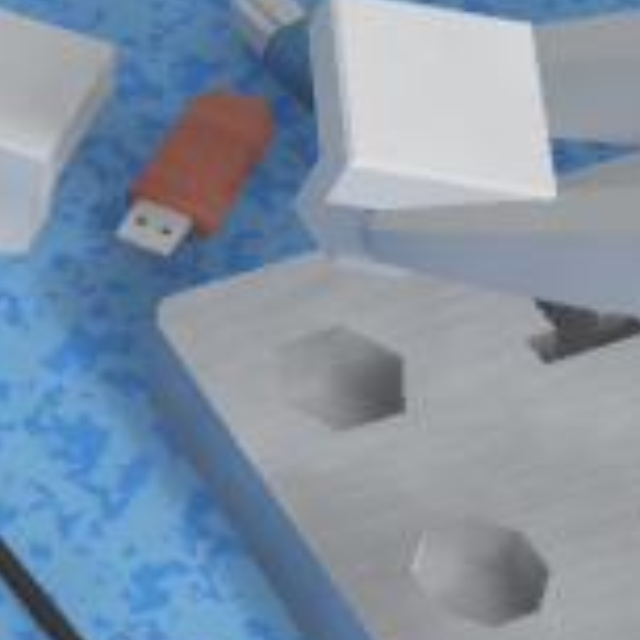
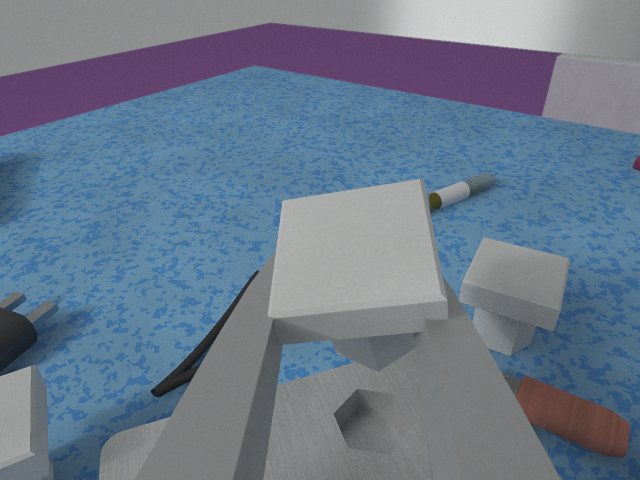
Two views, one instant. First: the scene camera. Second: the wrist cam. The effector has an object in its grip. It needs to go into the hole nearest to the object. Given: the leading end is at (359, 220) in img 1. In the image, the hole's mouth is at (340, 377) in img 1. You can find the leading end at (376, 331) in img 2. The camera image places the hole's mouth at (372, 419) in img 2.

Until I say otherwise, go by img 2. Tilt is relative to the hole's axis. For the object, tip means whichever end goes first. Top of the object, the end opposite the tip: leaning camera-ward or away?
Camera-ward
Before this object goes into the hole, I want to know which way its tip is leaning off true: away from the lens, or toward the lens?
Away from the lens
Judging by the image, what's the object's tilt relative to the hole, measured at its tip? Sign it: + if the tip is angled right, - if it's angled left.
10°
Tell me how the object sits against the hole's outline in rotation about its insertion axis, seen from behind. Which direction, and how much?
Clockwise, 23 degrees
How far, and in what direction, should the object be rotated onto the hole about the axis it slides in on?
23 degrees counterclockwise
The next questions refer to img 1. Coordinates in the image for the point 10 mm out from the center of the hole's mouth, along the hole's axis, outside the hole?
(346, 339)
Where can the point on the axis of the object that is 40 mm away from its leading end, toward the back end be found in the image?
(443, 89)
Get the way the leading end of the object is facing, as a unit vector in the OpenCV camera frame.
[-0.24, 0.66, 0.71]
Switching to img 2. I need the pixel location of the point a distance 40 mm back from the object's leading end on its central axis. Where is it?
(351, 240)
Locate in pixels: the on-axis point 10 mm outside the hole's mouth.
(373, 401)
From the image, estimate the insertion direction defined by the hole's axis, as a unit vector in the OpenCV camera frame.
[0.03, 0.83, 0.56]
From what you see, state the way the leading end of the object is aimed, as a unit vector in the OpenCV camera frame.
[0.23, 0.67, 0.71]
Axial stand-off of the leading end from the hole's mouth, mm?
40.6 mm
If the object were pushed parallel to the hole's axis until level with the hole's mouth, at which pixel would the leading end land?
(371, 417)
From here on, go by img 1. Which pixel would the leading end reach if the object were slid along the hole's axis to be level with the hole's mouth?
(335, 379)
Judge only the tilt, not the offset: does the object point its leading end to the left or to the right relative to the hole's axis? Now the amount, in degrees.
left, 16°
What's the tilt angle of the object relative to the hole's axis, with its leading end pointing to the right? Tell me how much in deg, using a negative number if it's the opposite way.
-16
